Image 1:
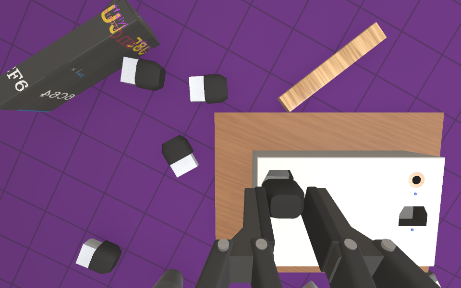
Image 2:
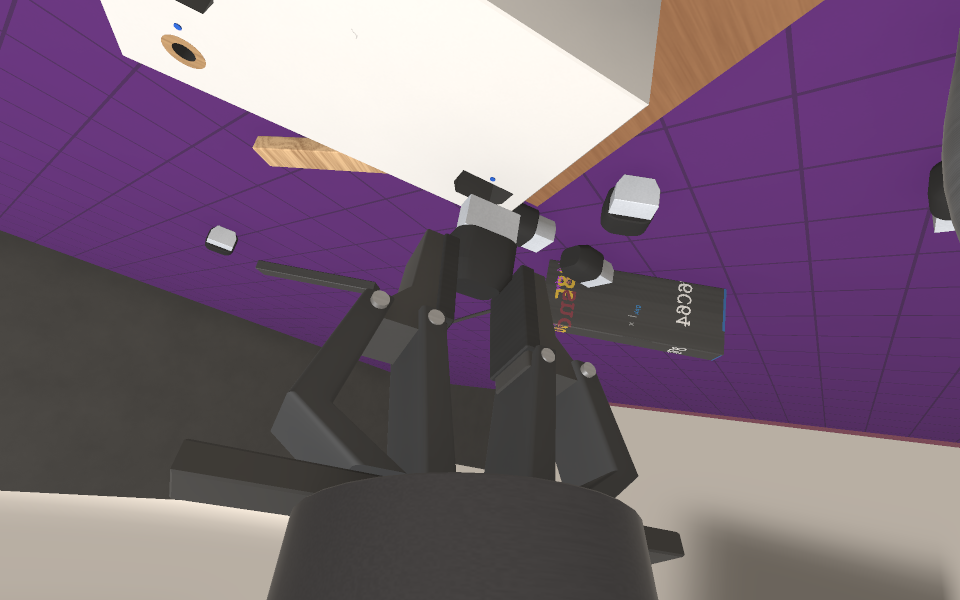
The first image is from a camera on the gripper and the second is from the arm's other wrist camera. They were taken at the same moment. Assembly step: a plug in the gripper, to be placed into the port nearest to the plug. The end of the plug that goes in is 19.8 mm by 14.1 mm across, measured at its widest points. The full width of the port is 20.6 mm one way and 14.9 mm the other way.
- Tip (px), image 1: (275, 186)
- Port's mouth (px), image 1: (279, 180)
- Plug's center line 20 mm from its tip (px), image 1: (281, 198)
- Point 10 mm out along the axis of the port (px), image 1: (282, 184)
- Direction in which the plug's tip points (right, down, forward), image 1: [0.03, -0.17, 0.99]
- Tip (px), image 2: (487, 212)
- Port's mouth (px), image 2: (480, 190)
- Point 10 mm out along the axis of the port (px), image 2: (474, 214)
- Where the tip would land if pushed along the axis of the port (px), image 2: (492, 193)
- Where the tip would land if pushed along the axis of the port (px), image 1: (273, 182)

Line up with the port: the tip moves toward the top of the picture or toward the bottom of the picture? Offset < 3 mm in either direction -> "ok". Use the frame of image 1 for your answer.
ok

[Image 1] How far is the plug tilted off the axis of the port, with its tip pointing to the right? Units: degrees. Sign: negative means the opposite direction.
2

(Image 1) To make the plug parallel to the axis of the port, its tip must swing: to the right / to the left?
Left

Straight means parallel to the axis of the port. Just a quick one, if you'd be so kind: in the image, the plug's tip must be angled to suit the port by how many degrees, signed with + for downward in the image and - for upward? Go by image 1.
+4°

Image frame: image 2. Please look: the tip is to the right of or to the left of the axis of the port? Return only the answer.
Right

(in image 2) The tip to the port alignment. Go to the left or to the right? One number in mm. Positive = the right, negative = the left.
-4.5
